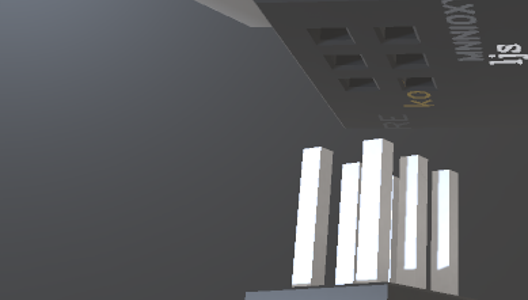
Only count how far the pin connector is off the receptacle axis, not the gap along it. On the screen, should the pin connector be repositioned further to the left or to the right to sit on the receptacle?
It should be repositioned further to the left.
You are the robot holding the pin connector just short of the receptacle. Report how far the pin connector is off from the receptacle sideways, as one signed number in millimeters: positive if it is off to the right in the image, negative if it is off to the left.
+2 mm
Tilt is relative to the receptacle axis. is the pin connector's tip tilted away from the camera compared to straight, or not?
no
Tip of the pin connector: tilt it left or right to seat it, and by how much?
Right by 2°
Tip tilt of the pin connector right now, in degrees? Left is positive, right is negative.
+2°
